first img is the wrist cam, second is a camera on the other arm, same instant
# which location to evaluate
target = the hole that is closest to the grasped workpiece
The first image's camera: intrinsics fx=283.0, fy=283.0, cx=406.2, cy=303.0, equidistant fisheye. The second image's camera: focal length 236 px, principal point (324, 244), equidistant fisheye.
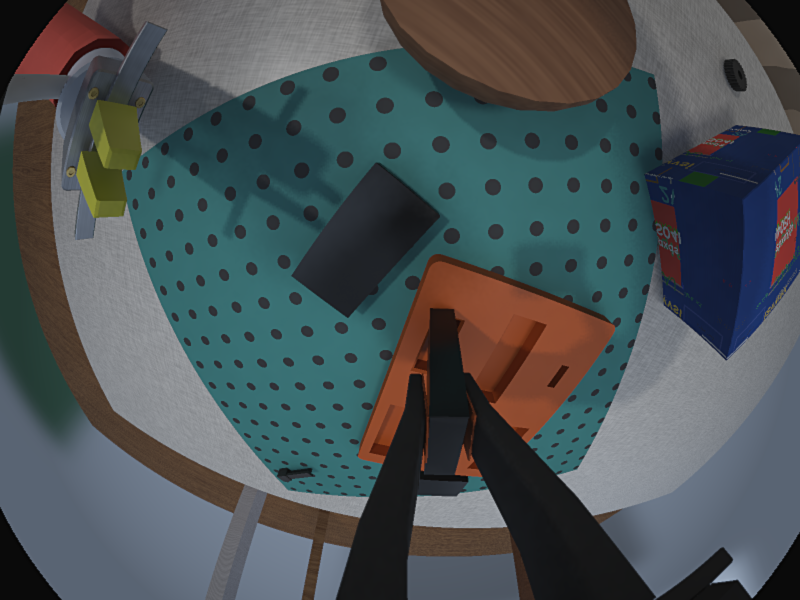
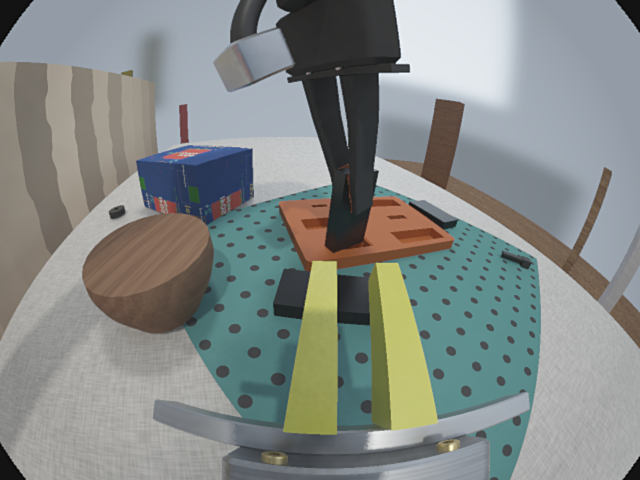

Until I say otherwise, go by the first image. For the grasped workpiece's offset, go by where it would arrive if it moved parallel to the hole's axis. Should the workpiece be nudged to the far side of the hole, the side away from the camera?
Yes

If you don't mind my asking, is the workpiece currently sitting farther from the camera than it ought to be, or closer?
closer

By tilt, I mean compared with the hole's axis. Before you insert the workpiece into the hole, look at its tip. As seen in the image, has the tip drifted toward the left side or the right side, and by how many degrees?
The right side, 2 degrees

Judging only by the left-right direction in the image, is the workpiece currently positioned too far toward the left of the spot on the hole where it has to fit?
No

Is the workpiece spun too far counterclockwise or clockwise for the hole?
Counterclockwise

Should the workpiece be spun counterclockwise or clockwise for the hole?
Clockwise

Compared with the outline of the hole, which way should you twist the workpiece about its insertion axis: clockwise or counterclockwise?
Twist it clockwise.
